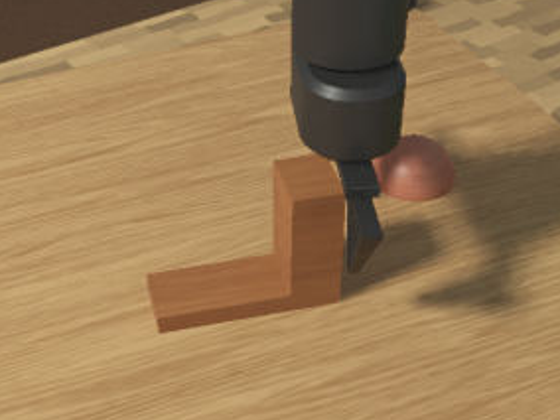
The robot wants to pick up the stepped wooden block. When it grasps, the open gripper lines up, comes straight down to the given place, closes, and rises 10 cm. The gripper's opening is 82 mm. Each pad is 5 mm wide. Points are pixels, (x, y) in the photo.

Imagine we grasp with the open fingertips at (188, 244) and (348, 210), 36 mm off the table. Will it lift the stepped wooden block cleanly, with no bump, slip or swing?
Yes.
